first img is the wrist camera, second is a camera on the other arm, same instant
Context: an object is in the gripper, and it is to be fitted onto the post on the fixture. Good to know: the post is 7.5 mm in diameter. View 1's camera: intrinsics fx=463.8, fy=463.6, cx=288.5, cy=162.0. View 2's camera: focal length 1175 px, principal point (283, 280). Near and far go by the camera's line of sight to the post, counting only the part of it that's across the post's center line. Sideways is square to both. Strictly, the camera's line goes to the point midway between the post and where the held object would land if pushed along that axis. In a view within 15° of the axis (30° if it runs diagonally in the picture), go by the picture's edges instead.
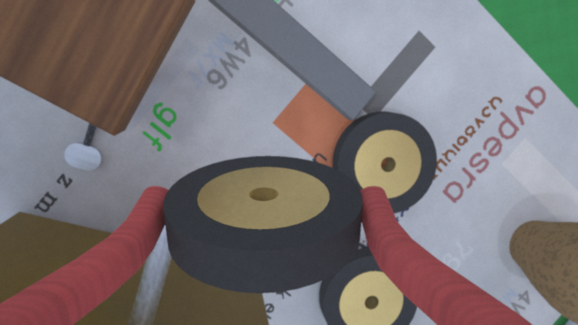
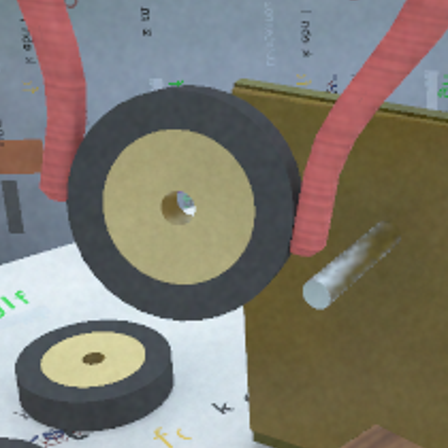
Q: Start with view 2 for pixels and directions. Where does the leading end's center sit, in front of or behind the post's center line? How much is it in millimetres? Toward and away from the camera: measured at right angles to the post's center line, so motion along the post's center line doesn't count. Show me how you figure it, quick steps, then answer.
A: View 2: leading end at (193, 198), post at (316, 294)
View 1: leading end at (264, 232), post at (169, 220)
Let g be the gap along the axis, d the offset away from view 2's camera, and s the offset downward in view 2
s ≈ -34.8 mm
In view 2 it looks 6.9 mm out along the axis: 0.66 g + 0.75 d + 0.07 s = 6.9
In view 1 it looks 2.7 mm out along the axis: 0.95 g + 0.2 d + 0.23 s = 2.7
Solving: g = 10.6 mm, d = 3.1 mm
Answer: 3.1 mm behind
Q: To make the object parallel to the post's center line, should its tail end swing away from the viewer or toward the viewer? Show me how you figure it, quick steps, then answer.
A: If it were straight, the object would be seen about 43° from end-on
It's seen about 19° from end-on
Its tail end leans 43 - 19 = 24° toward the viewer, so its leading end points away from the viewer
Answer: Away
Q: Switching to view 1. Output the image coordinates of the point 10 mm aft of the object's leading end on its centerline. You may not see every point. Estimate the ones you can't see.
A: (264, 200)
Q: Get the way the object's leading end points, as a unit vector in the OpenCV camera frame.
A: [0.00, 0.91, 0.40]
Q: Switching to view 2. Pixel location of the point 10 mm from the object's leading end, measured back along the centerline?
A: (180, 206)
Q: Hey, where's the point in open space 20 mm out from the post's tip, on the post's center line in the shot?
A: (271, 333)
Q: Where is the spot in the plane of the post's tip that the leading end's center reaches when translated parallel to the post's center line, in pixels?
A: (218, 182)
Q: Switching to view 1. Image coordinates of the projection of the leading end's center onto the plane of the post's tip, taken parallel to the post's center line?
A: (254, 267)
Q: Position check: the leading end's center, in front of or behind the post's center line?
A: In front
